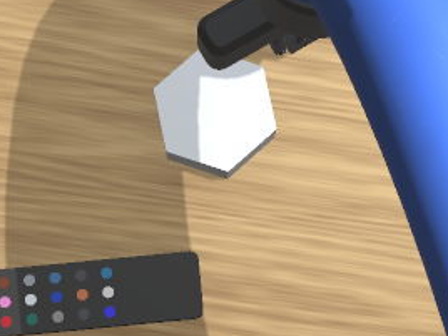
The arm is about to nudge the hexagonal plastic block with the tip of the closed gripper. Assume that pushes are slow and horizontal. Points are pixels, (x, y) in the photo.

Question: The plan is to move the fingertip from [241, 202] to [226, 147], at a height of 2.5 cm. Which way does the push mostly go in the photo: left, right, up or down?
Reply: up

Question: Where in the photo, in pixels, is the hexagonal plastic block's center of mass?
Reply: [214, 113]

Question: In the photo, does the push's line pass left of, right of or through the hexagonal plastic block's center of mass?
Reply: Through it

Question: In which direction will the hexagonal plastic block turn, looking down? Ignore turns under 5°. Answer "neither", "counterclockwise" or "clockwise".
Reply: neither
